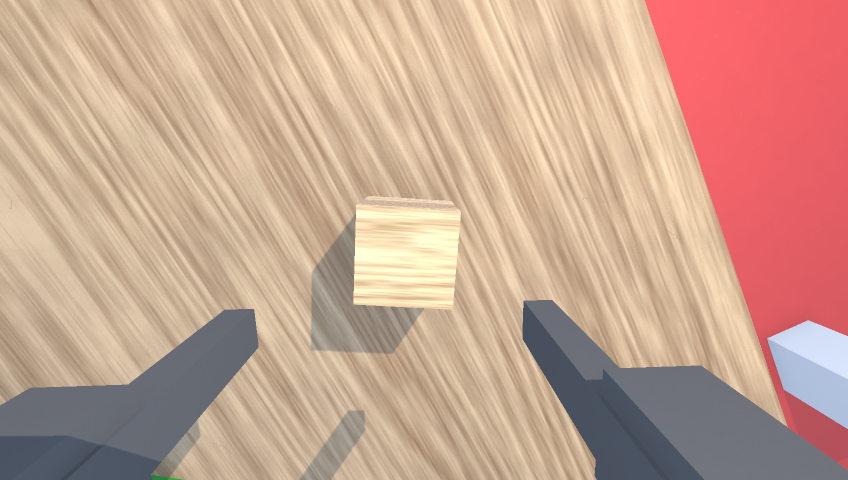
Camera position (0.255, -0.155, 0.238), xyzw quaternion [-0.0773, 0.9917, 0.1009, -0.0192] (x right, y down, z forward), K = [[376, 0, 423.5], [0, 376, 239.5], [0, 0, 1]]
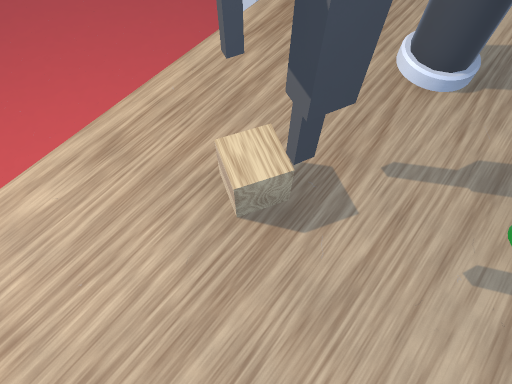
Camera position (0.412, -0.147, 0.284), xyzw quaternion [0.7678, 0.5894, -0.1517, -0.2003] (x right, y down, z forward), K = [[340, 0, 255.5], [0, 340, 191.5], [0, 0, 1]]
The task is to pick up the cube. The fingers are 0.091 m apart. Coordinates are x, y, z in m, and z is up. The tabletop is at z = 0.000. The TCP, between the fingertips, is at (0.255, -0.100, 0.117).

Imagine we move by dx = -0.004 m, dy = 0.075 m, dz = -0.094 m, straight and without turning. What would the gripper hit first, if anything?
Nothing

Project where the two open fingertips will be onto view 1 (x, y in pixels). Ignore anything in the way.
(316, 374) and (461, 369)

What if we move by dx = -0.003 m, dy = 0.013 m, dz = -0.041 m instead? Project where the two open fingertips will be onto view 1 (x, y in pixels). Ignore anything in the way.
(298, 315) and (497, 309)

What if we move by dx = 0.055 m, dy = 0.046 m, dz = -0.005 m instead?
(105, 416) and (351, 408)

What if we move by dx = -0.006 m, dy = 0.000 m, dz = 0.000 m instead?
(274, 330) and (539, 322)

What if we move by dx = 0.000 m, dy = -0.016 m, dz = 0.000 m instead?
(260, 282) and (532, 274)
